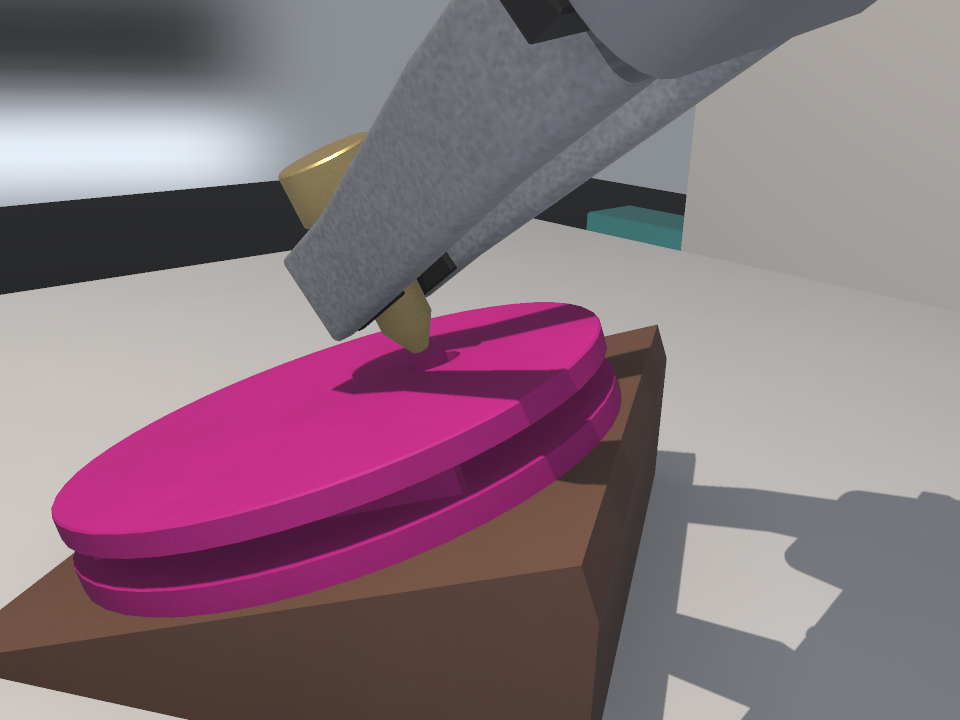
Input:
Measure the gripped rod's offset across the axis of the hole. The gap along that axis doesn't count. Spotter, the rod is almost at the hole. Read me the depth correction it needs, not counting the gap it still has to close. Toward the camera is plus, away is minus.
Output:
+2 mm
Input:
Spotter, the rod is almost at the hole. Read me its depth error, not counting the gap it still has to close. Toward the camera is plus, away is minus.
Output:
-2 mm
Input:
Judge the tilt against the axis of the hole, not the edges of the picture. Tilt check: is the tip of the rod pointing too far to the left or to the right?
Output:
right
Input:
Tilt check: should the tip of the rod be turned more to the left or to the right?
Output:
left
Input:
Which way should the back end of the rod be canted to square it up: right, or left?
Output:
It should be canted right.
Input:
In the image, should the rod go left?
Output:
No
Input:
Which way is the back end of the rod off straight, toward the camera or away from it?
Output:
Toward the camera, by 8°.
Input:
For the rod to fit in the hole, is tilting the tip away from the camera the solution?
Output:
No
